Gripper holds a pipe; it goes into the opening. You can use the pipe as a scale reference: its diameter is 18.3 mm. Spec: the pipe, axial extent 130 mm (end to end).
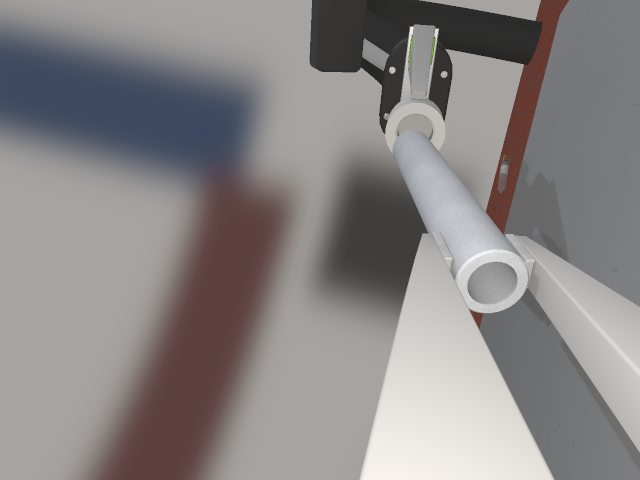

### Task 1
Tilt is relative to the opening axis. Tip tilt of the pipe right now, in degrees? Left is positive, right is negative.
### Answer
+9°

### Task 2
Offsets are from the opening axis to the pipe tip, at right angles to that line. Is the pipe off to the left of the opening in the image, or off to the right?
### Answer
It's off to the left.

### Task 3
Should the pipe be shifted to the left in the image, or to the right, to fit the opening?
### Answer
It should be shifted to the right.

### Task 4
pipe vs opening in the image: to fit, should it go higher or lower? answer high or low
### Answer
high

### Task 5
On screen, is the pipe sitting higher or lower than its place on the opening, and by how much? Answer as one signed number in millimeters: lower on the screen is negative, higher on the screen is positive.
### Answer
-1.8 mm
